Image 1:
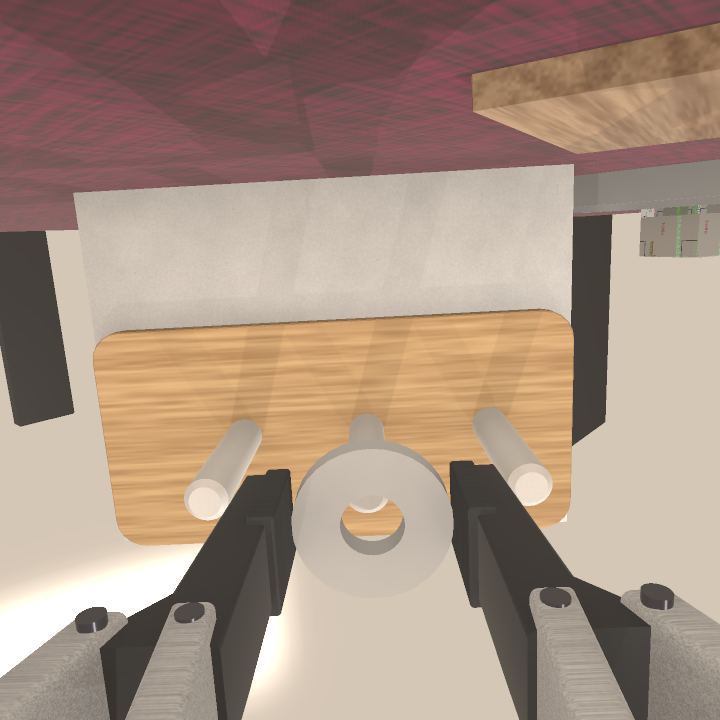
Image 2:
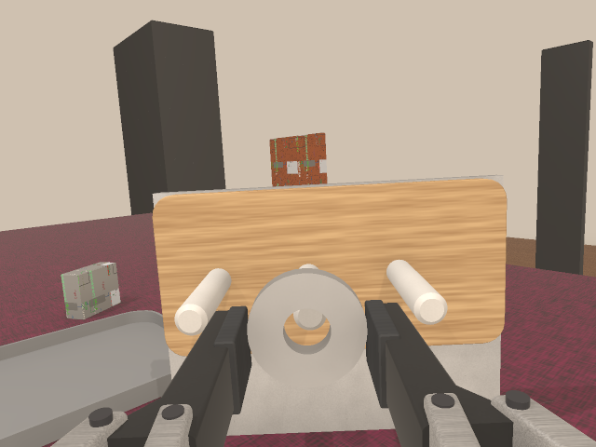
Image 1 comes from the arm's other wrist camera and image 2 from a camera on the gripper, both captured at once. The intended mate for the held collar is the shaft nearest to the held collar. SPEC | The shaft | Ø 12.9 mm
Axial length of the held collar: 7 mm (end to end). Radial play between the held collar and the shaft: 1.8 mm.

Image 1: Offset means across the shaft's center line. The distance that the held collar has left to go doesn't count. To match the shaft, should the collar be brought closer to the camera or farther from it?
Closer

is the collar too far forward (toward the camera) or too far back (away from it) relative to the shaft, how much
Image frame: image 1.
too far back, 1 mm

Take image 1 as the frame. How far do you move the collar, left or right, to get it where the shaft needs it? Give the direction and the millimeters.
1 mm left

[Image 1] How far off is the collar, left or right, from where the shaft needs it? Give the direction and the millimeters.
1 mm right

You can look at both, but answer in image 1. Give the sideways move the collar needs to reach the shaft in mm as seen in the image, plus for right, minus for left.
-1 mm
